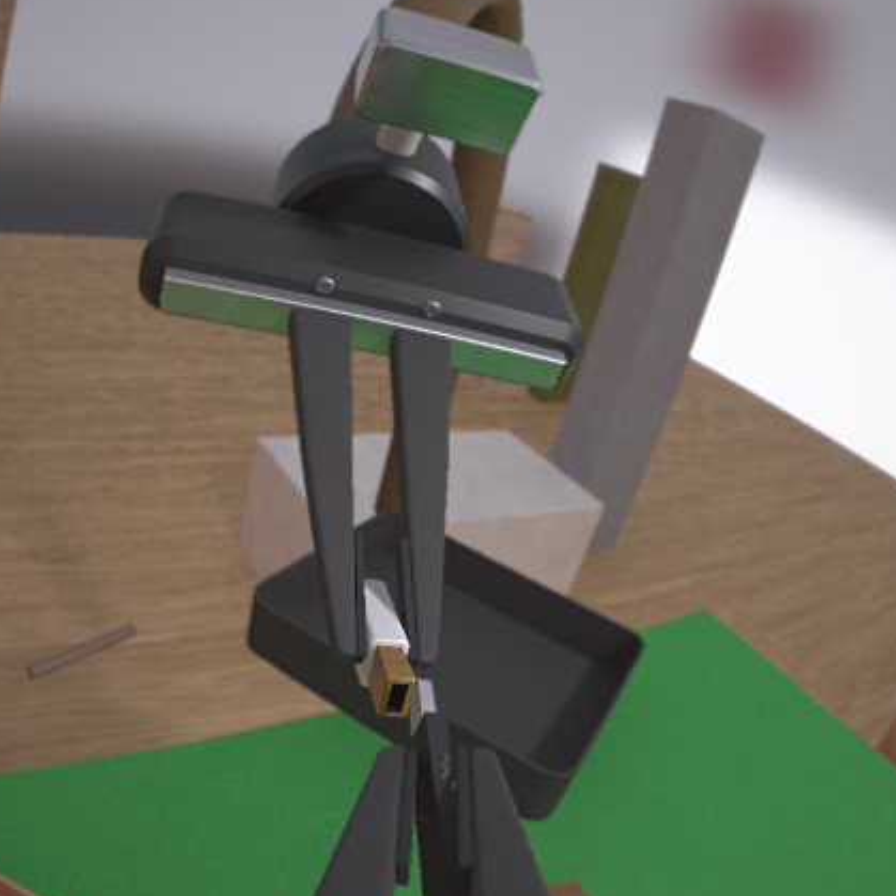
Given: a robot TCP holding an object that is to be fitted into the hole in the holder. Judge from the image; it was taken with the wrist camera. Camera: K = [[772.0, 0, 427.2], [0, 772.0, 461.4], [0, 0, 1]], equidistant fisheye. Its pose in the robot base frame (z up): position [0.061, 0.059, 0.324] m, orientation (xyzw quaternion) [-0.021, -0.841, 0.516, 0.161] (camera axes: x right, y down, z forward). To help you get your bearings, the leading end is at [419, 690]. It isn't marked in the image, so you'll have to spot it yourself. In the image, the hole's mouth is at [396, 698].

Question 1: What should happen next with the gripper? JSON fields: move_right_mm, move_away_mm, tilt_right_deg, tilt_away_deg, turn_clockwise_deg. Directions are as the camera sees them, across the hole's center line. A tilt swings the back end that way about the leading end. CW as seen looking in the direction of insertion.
{"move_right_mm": -4.7, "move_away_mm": 2.9, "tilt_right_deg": 10, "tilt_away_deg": -7, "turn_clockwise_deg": -3}
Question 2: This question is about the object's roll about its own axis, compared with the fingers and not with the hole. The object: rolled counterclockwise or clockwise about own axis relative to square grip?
Clockwise
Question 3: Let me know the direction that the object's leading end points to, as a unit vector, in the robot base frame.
[-0.10, -0.99, 0.03]
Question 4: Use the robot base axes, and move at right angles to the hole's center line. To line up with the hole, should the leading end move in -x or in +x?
+x
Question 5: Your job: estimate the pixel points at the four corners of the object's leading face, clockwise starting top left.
[418, 678], [430, 680], [420, 702], [408, 700]
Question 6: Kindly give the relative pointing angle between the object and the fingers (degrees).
19
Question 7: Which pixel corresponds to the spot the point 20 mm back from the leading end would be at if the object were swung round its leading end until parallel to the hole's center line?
[446, 755]
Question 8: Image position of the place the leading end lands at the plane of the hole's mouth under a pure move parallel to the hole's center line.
[415, 679]
